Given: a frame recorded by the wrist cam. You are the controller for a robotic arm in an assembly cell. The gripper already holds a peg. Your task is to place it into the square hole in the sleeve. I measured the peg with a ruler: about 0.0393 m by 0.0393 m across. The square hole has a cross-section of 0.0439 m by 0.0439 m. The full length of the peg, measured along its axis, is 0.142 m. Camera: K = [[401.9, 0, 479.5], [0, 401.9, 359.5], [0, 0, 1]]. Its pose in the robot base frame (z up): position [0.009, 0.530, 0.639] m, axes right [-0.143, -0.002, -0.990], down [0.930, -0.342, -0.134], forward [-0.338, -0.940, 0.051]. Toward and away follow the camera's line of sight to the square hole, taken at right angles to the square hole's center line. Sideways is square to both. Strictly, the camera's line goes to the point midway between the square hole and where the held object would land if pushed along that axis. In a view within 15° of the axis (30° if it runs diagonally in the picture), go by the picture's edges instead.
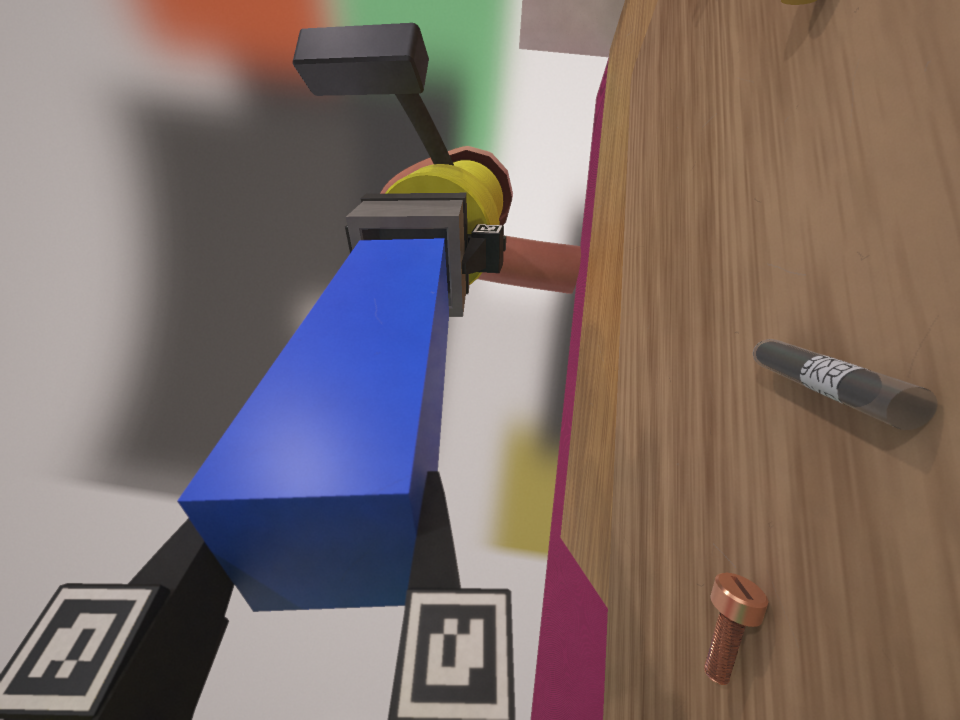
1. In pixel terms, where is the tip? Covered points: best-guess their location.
(406, 279)

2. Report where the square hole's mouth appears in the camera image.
(408, 270)

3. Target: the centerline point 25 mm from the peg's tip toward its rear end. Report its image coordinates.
(400, 301)

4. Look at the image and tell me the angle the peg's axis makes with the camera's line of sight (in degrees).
24

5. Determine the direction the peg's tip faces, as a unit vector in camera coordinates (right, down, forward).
[-0.03, -0.56, 0.83]

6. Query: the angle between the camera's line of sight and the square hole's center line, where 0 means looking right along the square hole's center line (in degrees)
24

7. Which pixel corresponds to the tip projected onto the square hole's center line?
(401, 286)

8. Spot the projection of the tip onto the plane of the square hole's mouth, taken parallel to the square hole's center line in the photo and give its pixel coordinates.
(413, 263)

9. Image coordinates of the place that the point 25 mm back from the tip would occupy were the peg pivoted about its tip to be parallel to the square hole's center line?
(397, 301)

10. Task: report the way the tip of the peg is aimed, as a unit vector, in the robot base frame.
[-0.79, -0.59, 0.15]

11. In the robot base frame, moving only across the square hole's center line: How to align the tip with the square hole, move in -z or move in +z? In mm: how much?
3 mm +z

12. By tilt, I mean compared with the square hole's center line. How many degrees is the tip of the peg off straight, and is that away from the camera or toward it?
2°, away from the camera

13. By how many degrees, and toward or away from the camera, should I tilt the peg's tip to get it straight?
2 degrees, toward the camera.

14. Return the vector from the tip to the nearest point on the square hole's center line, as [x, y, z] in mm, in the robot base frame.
[2.7, -3.2, 3.0]

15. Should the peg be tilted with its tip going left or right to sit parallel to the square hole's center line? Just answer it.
Right

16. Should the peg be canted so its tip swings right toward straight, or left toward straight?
Right

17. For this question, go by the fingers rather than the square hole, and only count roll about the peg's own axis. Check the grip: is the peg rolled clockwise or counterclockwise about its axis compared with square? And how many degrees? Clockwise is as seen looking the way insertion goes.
0°

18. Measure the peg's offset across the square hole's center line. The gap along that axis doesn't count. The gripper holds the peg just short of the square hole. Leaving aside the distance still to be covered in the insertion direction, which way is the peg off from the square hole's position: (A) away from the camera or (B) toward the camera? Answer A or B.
B

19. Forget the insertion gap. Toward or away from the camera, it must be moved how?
Away from the camera

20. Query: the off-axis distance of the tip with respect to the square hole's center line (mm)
5
